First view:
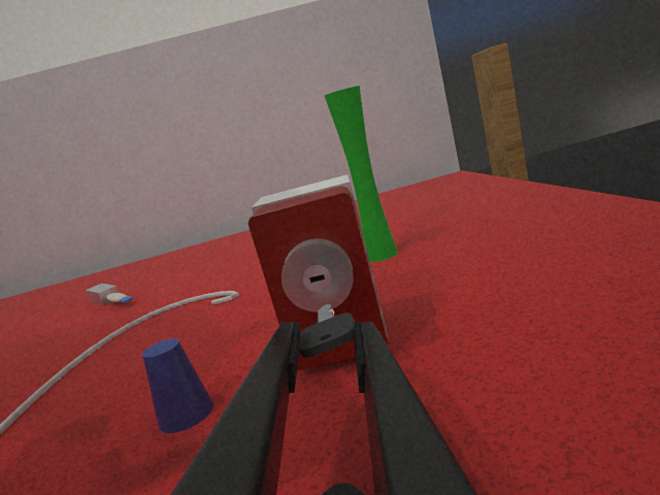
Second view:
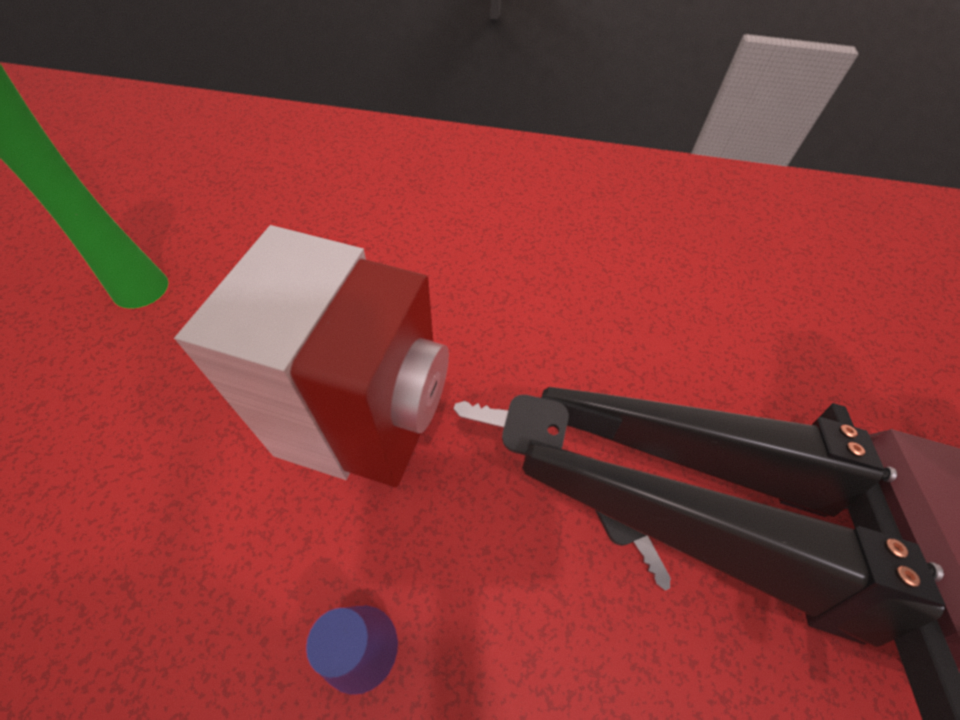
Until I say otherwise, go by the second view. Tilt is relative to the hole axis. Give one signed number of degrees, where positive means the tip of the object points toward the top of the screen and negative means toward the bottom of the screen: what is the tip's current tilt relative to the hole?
-3
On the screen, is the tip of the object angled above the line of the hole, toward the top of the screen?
No
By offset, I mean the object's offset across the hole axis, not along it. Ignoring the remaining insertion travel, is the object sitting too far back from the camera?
Yes.
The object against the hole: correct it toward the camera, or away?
toward the camera
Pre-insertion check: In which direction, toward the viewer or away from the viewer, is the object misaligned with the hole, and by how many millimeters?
Away from the viewer, 10.3 mm
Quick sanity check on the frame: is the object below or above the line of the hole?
Below
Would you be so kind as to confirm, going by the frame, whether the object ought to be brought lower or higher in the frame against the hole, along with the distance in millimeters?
Higher, 4.0 mm
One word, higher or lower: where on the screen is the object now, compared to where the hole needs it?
lower
